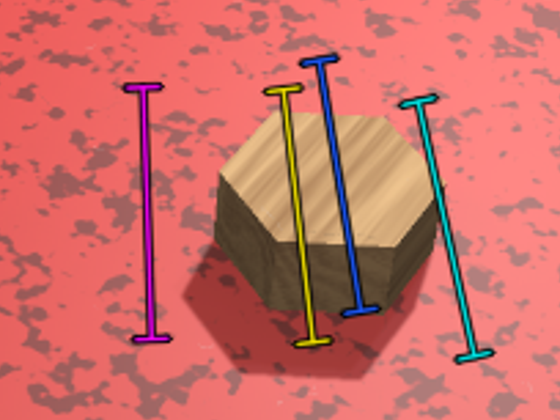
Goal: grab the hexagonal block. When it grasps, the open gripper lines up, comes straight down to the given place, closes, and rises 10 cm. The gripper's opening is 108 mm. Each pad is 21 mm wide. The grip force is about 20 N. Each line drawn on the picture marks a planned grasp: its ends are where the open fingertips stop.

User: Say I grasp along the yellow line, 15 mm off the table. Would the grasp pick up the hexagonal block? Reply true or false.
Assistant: true
